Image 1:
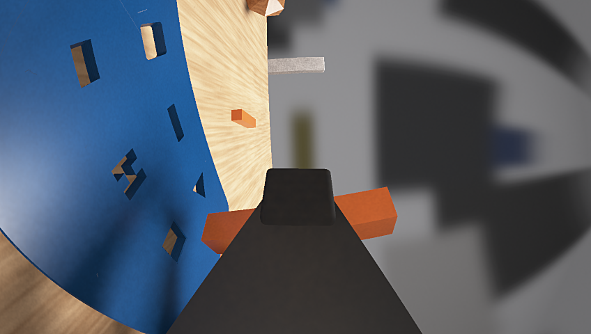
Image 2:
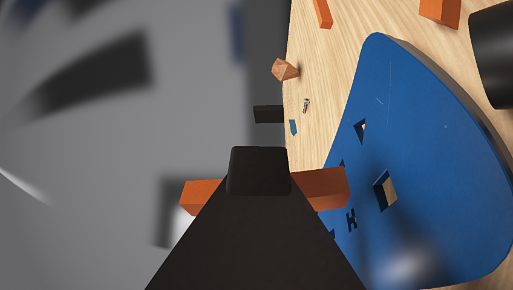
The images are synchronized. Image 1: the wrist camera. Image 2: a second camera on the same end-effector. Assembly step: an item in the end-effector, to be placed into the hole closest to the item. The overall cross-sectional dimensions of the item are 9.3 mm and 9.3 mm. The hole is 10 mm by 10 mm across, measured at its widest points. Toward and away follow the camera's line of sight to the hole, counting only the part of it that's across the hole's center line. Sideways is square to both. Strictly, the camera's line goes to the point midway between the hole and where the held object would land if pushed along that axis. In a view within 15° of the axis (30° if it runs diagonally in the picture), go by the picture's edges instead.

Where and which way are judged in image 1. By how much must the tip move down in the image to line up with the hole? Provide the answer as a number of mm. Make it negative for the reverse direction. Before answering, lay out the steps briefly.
Tip at (212, 234), hole at (175, 242)
Gap along the axis ≈ 12.9 mm
Pushed straight in, it lands at (178, 231)
Its miss has a component of 11.1 px up in the image
Scale that way ≈ 3.02 px/mm
Offset = 11.1 / 3.02 = 3.7 mm
=> 3.7
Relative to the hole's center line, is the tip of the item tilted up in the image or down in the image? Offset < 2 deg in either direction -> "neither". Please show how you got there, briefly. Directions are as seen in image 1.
Tip at (212, 234)
50 mm back along its center line: (383, 212)
If it were straight, that would be at (379, 231)
The difference has a component of 17.2 px up in the image
At about 3.52 px/mm, that's 17.2 / 3.52 = 4.9 mm
Its rear end leans asin(4.9 / 50) = 6° that way, so its tip points down in the image
=> down
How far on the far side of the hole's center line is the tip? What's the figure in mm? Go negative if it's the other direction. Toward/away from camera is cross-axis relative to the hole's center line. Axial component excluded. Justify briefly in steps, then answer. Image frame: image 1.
Image 1: tip at (212, 234), hole at (175, 242)
Image 2: tip at (344, 186), hole at (383, 191)
Let g be the gap along the axis, d the offset away from image 1's camera, and s the offset downward in image 1
s ≈ -3.7 mm
In image 1 it looks 11.1 mm out along the axis: 0.82 g + 0.57 d + 0.02 s = 11.1
In image 2 it looks 11.9 mm out along the axis: 0.82 g - 0.34 d - 0.47 s = 11.9
Solving: g = 12.9 mm, d = 1.1 mm
=> 1.1
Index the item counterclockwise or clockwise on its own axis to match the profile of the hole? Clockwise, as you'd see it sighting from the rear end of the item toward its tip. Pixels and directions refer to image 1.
clockwise
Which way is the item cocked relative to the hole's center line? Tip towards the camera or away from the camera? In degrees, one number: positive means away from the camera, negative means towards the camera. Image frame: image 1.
8
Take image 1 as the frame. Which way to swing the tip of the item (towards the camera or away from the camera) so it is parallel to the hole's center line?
towards
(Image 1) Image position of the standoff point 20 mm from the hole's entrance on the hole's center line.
(232, 247)
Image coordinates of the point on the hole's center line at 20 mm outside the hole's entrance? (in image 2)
(325, 198)
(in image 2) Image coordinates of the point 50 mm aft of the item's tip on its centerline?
(193, 199)
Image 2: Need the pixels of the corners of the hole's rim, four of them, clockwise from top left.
(386, 169), (396, 199), (380, 212), (372, 185)
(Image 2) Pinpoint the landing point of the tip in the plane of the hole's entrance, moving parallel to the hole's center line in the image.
(379, 183)
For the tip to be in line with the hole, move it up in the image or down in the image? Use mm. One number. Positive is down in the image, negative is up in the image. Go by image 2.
2.9
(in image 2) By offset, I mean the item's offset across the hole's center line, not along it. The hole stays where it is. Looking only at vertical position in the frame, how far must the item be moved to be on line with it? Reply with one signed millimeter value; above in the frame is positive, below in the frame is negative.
-2.9 mm
